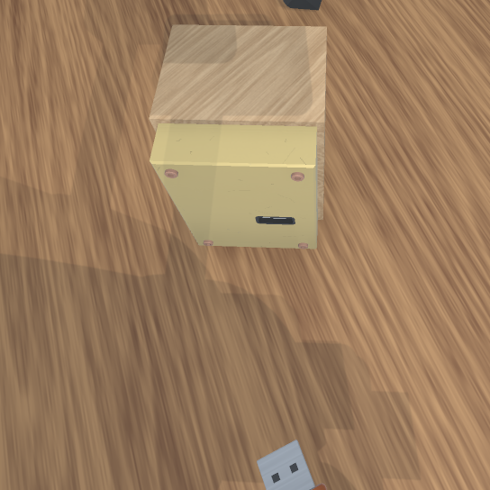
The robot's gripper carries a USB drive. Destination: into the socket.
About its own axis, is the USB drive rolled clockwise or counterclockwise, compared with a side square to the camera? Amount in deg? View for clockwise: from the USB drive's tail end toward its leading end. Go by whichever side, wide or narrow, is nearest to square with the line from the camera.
4° counterclockwise
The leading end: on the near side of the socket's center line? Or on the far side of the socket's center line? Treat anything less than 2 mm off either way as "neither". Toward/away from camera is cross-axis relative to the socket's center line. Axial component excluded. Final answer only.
Near side
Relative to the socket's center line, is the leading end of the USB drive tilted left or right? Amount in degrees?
27° left
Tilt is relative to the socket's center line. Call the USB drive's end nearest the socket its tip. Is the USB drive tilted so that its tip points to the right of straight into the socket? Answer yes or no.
no
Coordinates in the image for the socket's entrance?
(275, 220)
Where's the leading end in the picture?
(277, 449)
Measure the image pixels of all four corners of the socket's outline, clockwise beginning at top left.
(257, 217), (292, 218), (292, 223), (259, 222)
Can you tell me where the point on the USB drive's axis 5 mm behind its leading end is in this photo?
(284, 469)
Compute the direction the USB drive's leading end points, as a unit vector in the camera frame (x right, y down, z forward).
[-0.42, -0.77, 0.48]
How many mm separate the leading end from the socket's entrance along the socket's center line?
71 mm
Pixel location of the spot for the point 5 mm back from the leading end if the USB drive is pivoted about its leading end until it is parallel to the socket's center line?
(275, 471)
